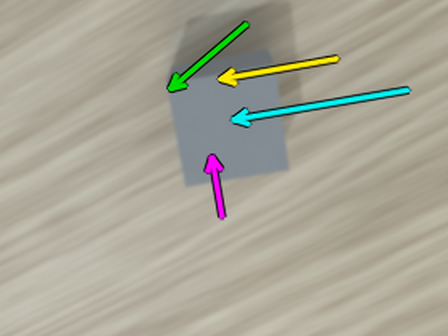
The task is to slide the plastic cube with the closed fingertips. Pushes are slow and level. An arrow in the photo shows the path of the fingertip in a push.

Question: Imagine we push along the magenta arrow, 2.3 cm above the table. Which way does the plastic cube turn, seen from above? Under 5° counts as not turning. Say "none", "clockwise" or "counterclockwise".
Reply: clockwise
